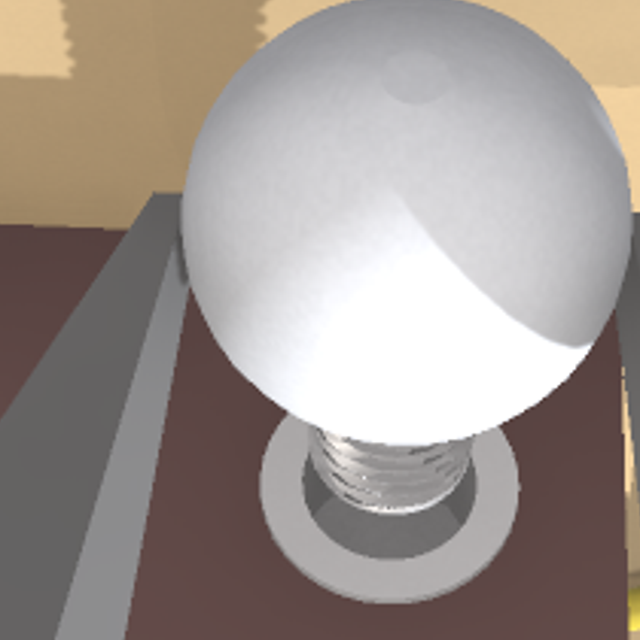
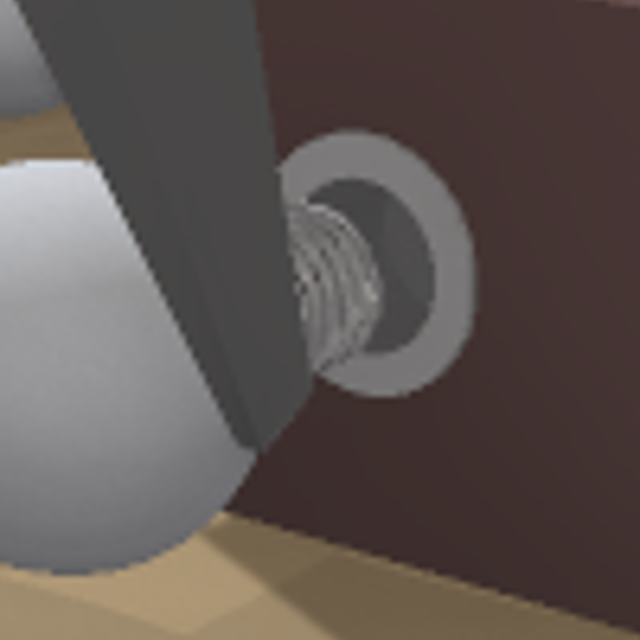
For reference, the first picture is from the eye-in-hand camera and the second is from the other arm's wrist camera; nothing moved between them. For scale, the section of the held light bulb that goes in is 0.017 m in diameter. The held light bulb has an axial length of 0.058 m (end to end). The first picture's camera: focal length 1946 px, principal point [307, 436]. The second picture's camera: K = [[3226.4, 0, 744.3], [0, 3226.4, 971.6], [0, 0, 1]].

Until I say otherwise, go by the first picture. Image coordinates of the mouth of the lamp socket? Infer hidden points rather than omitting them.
[389, 481]

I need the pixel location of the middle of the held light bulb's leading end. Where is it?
[390, 445]

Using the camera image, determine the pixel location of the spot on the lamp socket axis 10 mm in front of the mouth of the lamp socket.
[392, 435]

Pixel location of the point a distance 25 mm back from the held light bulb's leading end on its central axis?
[399, 312]

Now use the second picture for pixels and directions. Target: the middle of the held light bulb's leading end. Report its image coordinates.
[318, 282]

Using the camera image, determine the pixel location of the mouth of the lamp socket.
[362, 267]

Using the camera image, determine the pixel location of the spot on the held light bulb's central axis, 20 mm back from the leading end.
[195, 325]

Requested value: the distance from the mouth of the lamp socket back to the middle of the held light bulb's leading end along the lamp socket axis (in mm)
7.8

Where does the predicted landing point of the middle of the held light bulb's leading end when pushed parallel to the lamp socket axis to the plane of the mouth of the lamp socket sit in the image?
[363, 267]

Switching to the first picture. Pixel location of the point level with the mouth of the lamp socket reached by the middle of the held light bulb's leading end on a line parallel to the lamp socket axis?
[388, 481]
